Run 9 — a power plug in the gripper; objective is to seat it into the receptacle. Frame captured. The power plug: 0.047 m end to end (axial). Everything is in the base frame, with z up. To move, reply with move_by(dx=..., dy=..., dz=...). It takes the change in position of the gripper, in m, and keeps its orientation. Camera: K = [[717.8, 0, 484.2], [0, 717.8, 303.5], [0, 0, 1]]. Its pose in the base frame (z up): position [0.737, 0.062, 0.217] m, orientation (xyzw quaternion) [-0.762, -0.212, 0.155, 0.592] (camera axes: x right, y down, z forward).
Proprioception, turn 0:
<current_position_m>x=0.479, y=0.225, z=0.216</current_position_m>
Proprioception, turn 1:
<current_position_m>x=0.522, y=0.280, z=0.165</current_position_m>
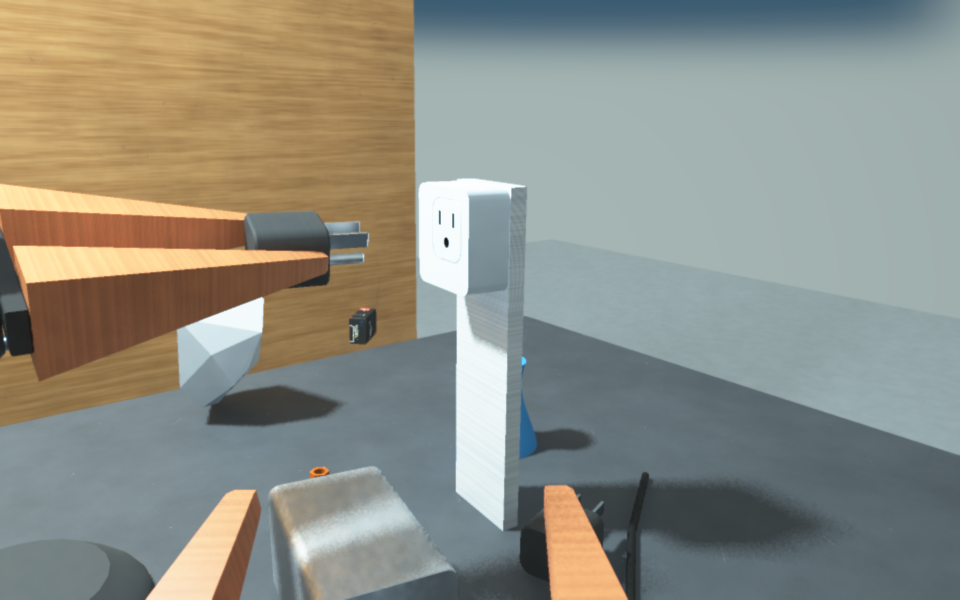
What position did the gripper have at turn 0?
x=0.479, y=0.225, z=0.216
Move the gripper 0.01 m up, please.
move_by(dx=0.000, dy=0.000, dz=0.010)
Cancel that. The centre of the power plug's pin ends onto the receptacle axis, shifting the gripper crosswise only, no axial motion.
move_by(dx=-0.004, dy=0.002, dz=0.003)
